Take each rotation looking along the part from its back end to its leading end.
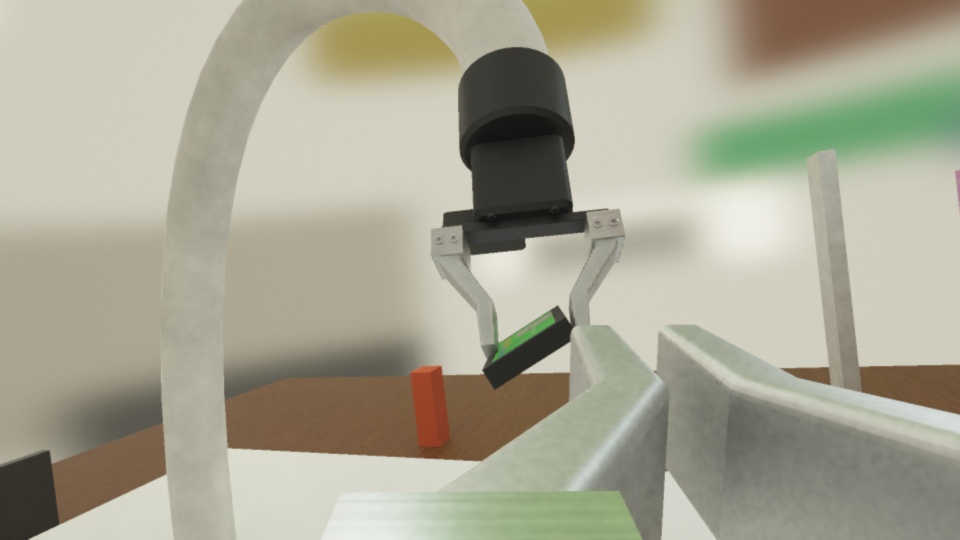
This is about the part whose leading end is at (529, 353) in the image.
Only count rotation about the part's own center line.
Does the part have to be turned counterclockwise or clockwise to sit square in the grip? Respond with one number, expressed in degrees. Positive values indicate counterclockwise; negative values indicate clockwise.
28
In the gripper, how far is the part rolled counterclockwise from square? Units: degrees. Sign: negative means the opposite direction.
-28
